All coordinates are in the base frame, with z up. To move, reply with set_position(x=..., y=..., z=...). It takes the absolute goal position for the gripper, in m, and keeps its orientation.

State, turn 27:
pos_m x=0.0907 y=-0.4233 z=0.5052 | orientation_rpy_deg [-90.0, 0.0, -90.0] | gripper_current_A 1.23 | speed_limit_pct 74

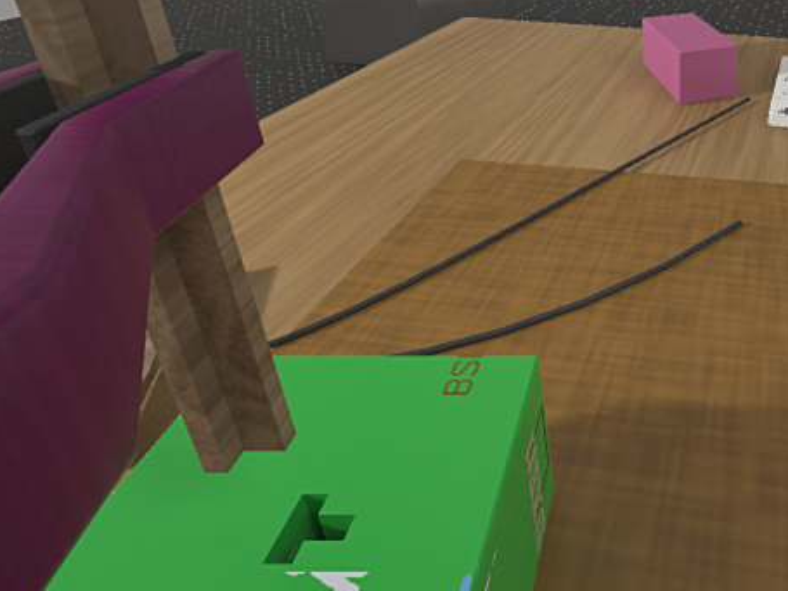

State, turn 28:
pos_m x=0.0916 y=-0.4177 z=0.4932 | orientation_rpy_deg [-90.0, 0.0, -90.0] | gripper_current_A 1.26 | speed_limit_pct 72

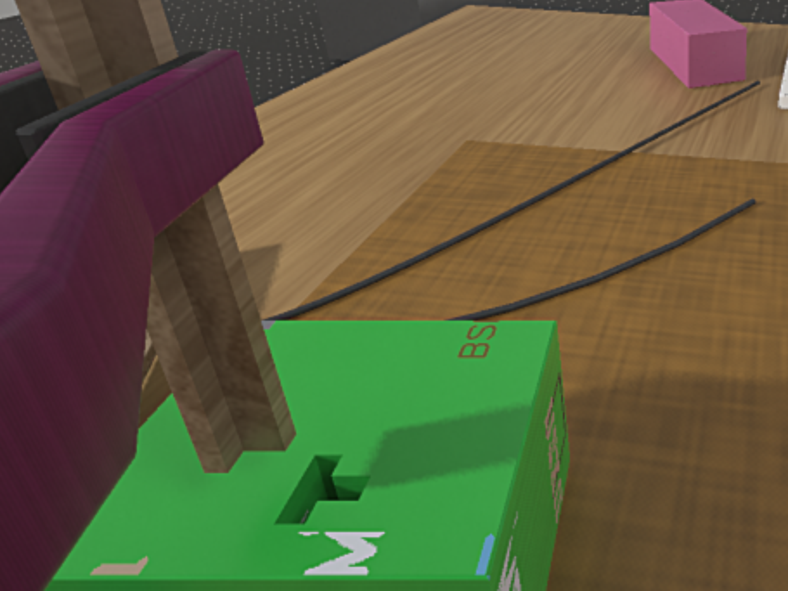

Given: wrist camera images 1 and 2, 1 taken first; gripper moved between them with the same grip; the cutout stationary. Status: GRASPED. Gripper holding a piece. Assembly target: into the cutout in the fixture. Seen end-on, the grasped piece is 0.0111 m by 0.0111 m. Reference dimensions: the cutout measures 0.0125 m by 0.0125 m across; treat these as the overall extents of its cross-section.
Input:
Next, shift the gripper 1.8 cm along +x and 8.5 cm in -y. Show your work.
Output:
Now at x=0.0916 y=-0.4177 z=0.4932
Move by x=0.0180 y=-0.0850 z=0.0000
x: 0.0916 + 0.0180 = 0.1096
y: -0.4177 - 0.0850 = -0.5027
z: 0.4932 + 0.0000 = 0.4932
So: set_position(x=0.1096, y=-0.5027, z=0.4932)
